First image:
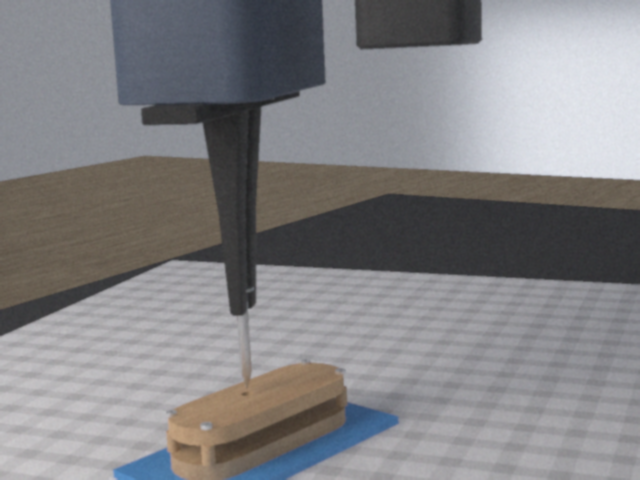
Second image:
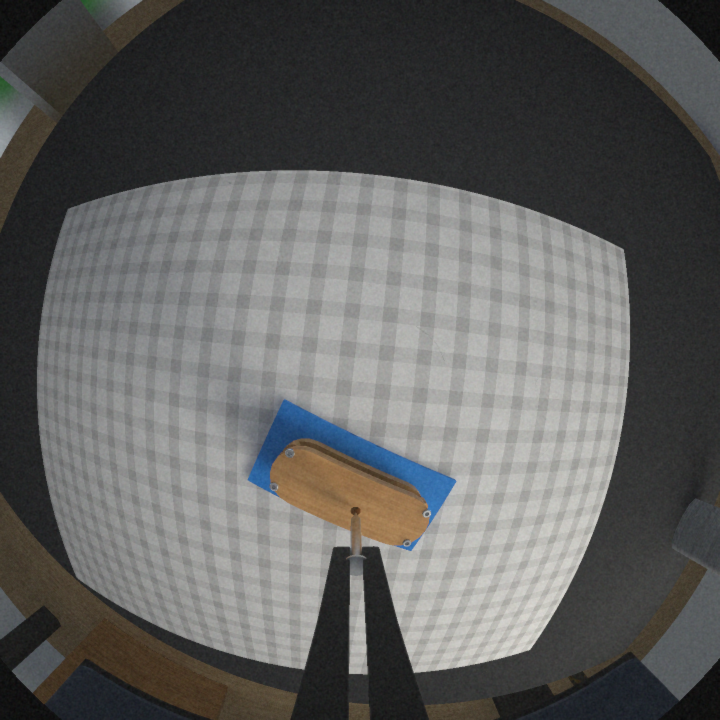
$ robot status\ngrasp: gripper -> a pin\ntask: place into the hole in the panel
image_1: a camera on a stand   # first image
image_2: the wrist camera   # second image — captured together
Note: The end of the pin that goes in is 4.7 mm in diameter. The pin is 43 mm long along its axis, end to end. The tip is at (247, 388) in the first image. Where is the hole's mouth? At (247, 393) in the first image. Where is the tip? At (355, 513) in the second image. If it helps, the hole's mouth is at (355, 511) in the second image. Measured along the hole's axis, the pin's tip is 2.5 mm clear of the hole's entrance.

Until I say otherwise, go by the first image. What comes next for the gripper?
It's lined up and straight, so push it straight in.
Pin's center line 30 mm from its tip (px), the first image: (242, 317)
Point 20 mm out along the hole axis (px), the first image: (244, 347)
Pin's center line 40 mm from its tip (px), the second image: (356, 562)
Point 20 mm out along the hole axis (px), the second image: (355, 531)
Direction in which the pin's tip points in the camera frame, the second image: [-0.02, 0.01, 1.00]
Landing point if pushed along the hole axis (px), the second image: (355, 510)
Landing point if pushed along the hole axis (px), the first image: (247, 394)
